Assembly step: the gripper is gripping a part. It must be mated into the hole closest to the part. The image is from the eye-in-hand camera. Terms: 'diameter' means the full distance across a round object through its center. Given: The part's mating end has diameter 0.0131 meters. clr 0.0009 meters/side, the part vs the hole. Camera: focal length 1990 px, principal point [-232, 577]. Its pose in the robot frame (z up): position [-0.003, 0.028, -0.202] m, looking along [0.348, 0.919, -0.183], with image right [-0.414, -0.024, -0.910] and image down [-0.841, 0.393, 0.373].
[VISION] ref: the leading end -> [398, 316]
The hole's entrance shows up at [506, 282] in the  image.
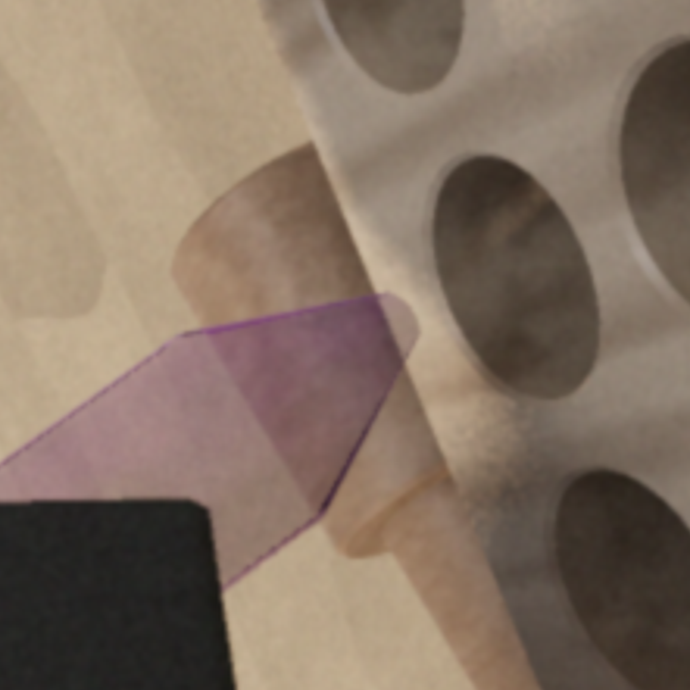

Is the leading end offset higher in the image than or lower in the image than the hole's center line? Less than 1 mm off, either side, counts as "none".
none

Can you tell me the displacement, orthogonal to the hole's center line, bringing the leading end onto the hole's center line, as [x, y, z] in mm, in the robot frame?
[-0.2, 1.0, 0.0]

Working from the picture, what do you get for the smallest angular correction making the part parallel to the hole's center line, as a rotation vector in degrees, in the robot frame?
[3, 13, 0]

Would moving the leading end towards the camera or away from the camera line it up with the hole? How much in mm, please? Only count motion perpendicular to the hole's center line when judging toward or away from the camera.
Away, 0.9 mm

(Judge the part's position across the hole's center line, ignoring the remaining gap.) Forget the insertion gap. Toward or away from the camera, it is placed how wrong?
Too much toward the camera

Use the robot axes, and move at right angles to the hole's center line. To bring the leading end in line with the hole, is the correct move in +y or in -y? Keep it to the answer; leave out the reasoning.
+y

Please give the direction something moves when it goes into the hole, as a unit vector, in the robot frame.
[0.00, 0.00, -1.00]

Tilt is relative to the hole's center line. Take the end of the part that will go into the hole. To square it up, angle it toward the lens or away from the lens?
Toward the lens
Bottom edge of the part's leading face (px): [414, 340]
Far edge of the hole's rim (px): [442, 308]
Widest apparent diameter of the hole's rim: 256 px
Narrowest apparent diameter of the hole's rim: 147 px
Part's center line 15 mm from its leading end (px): [200, 462]
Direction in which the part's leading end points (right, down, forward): [0.80, -0.57, 0.21]
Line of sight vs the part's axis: 60°

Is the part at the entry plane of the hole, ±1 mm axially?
No
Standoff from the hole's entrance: 7.6 mm
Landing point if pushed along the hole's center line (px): [510, 270]
